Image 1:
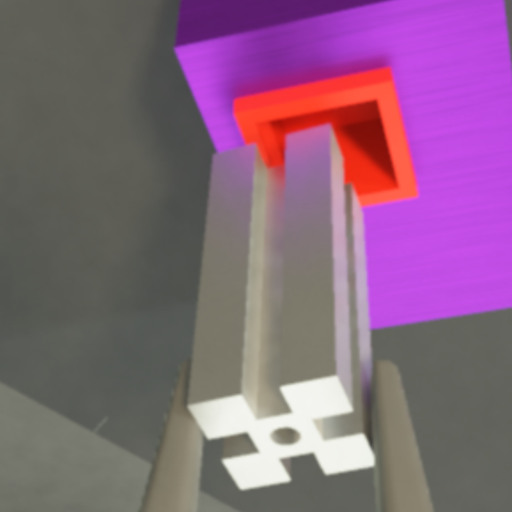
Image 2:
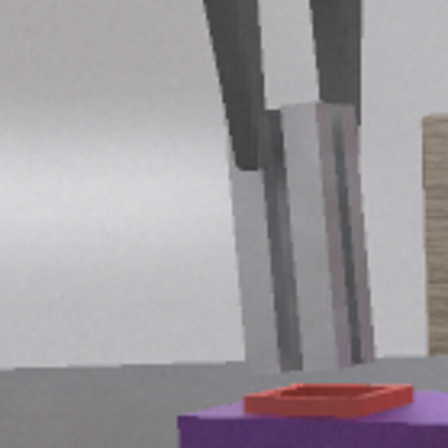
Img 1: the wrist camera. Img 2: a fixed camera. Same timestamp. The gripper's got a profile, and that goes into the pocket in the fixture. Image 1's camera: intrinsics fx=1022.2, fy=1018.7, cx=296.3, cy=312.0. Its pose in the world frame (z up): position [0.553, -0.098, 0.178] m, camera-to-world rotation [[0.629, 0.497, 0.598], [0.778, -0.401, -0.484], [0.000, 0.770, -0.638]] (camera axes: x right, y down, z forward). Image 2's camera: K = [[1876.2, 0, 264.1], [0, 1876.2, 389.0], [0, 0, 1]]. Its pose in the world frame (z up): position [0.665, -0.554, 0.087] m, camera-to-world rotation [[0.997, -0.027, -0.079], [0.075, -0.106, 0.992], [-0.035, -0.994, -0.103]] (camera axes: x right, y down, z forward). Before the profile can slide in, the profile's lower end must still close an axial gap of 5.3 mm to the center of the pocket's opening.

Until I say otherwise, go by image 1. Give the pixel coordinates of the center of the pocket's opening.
(329,156)
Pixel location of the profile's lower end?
(290,184)
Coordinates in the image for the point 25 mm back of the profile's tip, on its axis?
(288,289)
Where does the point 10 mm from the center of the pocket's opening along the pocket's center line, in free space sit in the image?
(330,197)
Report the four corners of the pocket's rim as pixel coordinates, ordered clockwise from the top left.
(255,123), (377,98), (399,188), (286,209)
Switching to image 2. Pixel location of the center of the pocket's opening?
(329,390)
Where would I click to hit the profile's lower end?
(312,368)
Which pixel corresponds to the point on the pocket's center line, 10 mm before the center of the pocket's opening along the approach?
(328,342)
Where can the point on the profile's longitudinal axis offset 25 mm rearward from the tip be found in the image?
(301,246)
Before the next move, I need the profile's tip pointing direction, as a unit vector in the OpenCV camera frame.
[0.09, 0.99, 0.06]
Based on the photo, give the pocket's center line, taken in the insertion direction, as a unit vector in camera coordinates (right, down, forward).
[0.03, 0.99, 0.10]
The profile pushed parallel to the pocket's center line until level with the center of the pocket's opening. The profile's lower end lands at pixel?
(313,394)
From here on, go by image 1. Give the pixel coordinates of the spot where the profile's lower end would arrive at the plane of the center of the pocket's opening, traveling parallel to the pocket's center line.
(290,163)
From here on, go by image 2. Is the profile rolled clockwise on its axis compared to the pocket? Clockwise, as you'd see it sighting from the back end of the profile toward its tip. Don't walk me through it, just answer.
no
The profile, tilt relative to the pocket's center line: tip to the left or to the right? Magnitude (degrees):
3.1° right
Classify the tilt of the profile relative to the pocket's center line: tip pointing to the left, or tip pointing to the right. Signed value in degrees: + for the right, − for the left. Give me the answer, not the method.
3.1
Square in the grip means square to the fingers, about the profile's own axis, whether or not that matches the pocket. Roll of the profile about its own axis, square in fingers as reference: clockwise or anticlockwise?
anticlockwise
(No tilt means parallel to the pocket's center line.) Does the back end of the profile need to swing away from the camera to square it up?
No
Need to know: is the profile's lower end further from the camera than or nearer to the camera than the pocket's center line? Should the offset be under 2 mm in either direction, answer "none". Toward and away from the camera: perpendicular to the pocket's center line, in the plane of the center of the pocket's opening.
nearer
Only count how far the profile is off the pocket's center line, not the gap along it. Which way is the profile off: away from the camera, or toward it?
toward
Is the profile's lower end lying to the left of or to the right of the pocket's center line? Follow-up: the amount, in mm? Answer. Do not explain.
3 mm left
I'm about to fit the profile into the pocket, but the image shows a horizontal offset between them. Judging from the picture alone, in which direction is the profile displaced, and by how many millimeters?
Left, 3 mm.
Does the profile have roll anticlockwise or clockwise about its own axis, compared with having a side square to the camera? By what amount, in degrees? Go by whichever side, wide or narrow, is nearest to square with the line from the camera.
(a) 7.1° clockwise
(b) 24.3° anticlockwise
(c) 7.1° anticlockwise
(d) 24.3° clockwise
d
